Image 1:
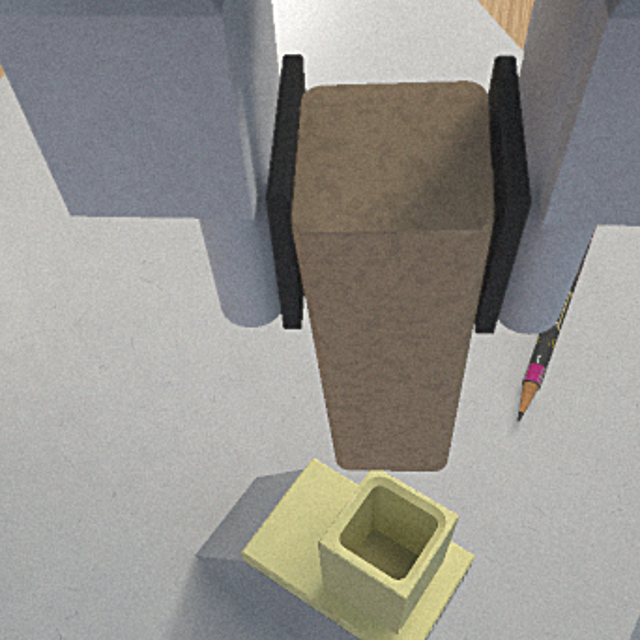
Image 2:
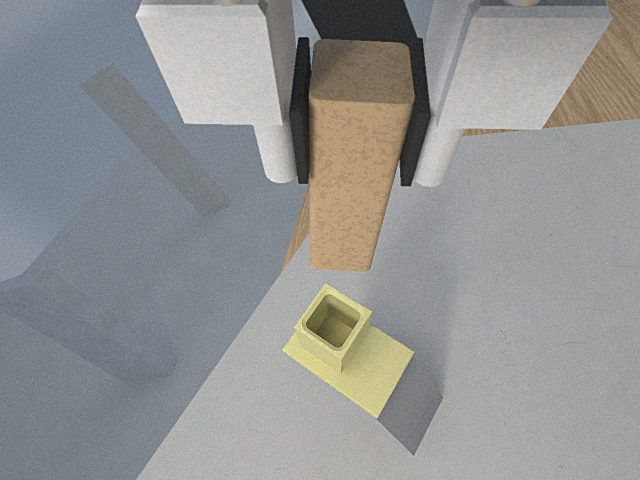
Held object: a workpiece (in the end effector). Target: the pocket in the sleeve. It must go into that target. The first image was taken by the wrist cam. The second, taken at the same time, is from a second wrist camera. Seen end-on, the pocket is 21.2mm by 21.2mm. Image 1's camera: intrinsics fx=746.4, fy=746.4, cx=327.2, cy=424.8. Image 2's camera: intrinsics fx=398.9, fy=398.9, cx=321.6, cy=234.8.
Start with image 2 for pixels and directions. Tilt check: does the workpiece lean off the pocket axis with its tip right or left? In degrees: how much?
Left, 2.7°

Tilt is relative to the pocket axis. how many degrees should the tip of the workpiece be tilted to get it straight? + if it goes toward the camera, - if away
-4.4°

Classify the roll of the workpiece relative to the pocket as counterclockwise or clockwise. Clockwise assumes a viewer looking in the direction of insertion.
Counterclockwise

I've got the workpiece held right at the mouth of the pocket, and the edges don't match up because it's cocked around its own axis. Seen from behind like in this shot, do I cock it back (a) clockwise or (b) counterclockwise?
a

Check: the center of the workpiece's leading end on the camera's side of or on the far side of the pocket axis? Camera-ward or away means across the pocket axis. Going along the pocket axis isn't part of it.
Far side
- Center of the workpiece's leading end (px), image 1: [391, 420]
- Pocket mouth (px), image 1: [389, 528]
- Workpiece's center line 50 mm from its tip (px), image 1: [392, 254]
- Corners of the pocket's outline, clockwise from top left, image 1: [377, 479], [442, 518], [401, 582], [334, 539]
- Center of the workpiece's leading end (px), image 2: [340, 244]
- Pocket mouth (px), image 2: [333, 318]
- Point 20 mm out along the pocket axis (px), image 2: [333, 305]
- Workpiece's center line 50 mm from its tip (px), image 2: [354, 134]
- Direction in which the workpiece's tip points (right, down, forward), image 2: [-0.02, 0.54, 0.84]
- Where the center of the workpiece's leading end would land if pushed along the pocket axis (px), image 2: [338, 309]
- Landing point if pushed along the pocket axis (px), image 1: [379, 546]

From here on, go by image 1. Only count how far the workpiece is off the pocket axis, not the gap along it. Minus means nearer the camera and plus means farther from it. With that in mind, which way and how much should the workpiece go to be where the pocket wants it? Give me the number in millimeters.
+5 mm
